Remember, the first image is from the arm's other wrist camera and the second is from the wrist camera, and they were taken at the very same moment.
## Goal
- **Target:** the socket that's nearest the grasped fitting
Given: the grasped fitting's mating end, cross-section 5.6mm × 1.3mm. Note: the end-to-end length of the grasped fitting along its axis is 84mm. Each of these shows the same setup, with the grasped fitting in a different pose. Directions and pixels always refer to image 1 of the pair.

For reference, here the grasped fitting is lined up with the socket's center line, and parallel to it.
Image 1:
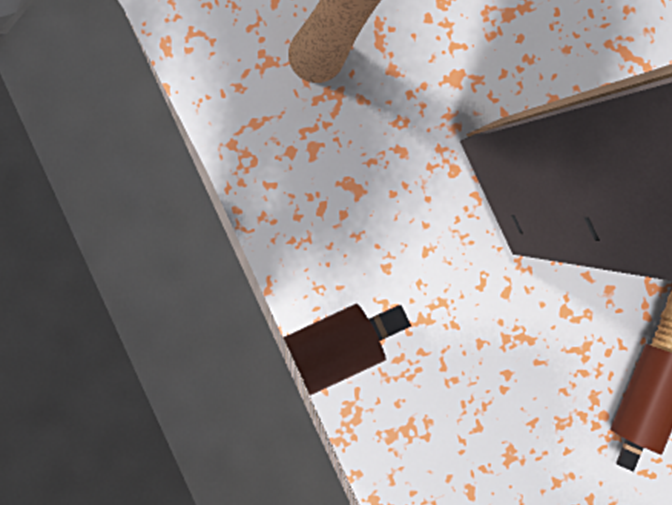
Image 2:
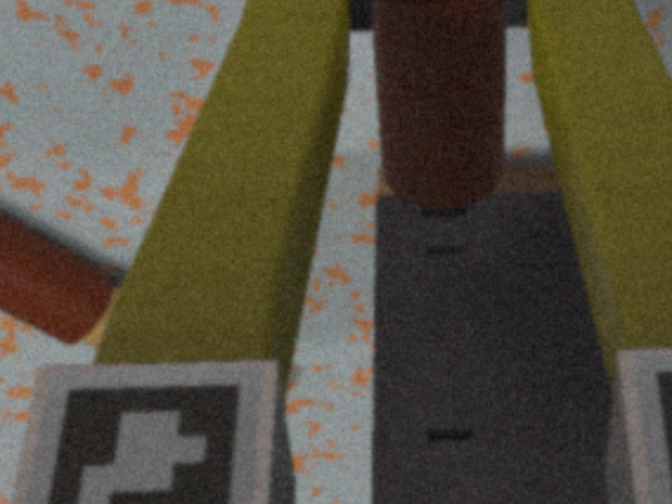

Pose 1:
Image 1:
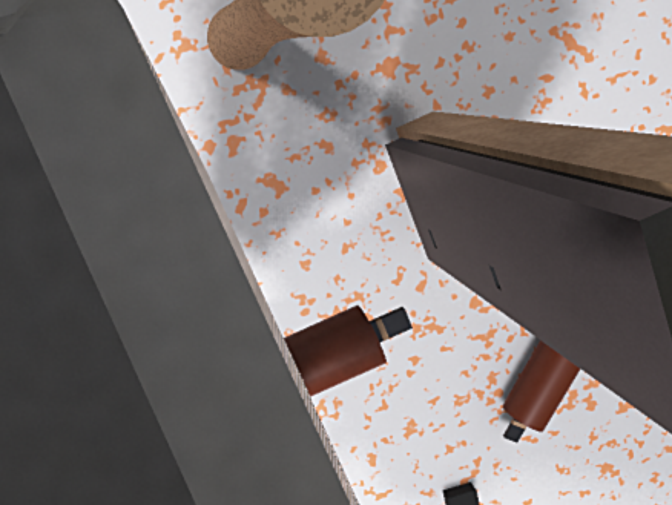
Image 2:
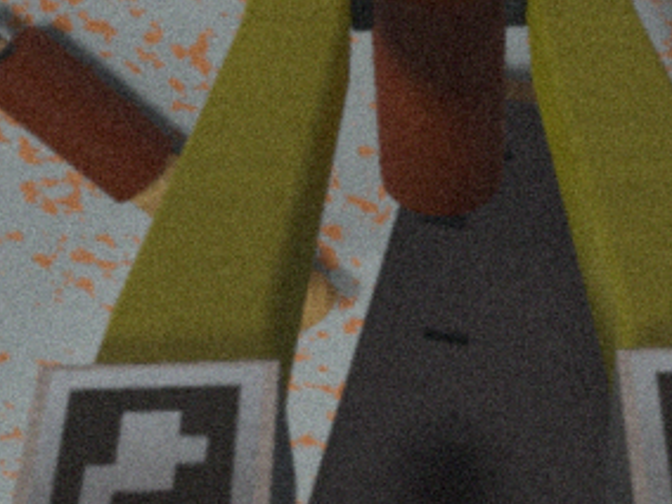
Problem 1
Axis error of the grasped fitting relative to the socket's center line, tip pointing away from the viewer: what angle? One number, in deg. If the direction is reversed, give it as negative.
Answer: -0.4

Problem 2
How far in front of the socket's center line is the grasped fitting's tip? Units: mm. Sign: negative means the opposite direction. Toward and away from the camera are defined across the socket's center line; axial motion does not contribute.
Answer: 0

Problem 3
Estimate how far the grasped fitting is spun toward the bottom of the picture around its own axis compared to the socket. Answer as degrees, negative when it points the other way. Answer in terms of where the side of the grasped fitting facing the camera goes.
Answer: 0.0

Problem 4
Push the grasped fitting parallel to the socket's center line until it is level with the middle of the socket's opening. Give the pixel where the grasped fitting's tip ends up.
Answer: (495, 278)

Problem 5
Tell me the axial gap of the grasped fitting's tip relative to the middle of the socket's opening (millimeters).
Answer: 22 mm

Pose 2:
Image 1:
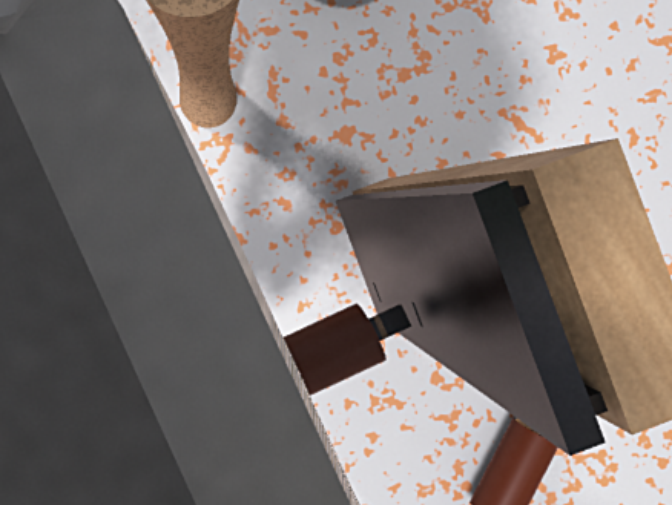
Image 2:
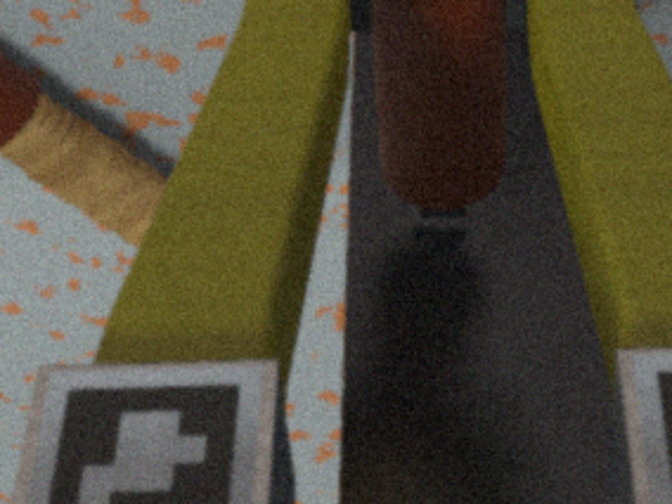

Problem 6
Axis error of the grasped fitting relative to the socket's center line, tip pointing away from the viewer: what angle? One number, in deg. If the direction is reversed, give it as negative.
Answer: -1.7

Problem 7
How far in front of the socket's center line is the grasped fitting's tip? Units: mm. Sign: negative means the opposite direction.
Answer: -1

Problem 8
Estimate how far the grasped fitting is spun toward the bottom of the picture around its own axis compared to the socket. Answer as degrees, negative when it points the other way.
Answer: 0.0

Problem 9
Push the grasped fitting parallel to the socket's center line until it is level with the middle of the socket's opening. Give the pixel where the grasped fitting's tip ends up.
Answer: (414, 311)

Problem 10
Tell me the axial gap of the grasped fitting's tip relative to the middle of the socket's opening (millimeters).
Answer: 2 mm

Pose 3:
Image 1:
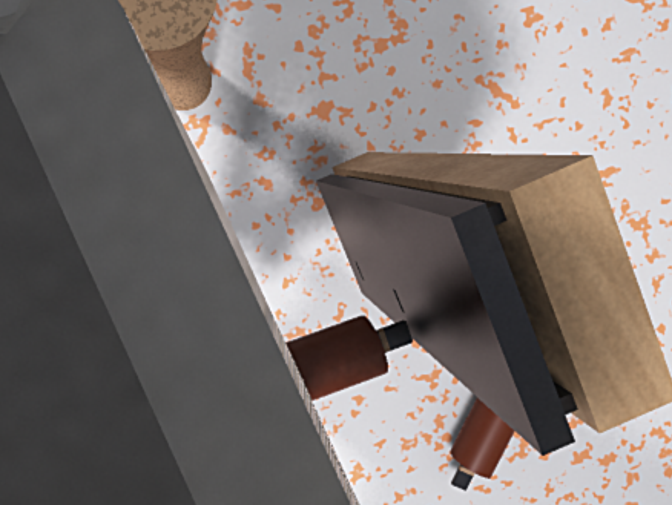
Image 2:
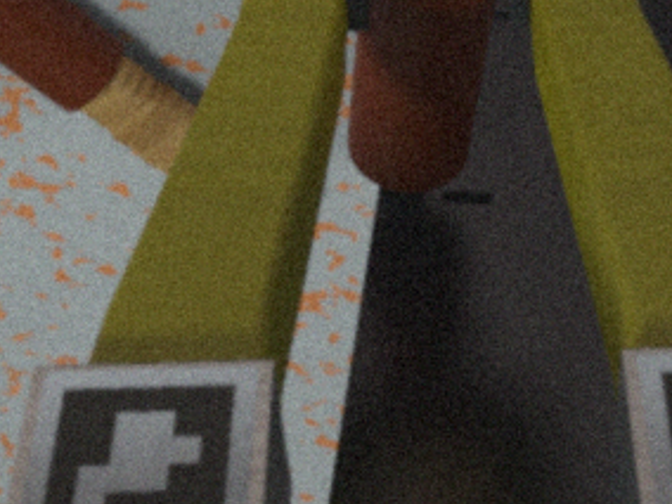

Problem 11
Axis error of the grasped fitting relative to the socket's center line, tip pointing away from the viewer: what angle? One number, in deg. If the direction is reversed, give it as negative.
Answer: 6.3

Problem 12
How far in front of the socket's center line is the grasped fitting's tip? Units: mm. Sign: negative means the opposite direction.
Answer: -4

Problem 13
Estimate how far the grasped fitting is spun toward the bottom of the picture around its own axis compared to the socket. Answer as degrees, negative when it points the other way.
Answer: -6.5

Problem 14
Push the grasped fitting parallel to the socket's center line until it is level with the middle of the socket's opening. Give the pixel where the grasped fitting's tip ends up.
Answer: (410, 330)

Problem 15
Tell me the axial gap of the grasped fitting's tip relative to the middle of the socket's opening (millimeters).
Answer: 0 mm
